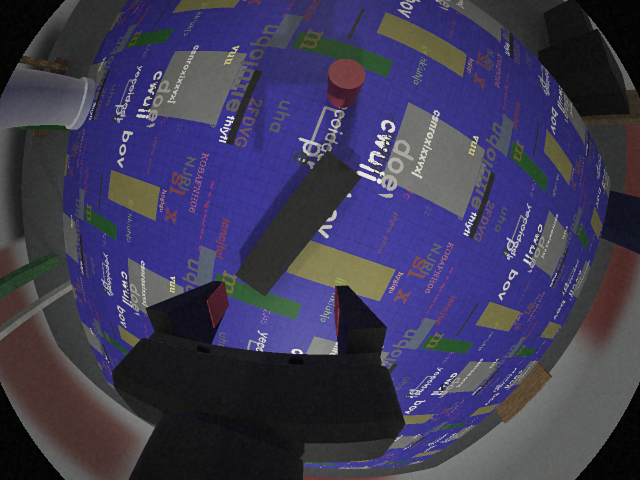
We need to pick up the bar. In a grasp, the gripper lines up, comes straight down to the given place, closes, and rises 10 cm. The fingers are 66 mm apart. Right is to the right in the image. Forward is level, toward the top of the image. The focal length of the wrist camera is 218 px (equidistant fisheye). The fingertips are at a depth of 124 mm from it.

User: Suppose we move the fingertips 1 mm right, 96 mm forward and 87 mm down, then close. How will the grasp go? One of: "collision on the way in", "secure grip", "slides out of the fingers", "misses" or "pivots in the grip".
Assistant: collision on the way in
